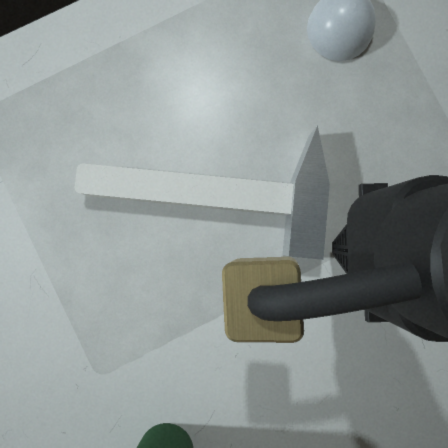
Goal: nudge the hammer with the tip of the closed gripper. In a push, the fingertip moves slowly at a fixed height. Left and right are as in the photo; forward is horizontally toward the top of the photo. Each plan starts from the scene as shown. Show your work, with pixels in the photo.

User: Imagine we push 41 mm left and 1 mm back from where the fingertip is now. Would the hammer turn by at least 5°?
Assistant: Center of mass: (294, 204)
Path: (337, 248) to (292, 249)
Looking along the push, its line passes 41 mm left of the center of mass.
Pushing on the left turns it clockwise.
Answer: Yes

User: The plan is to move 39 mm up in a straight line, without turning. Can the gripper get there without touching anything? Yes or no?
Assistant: Path of the gripper's tip: (337, 248) to (355, 249)
Height above the table: 15 mm to 54 mm
Nothing is in the way.
Answer: Yes
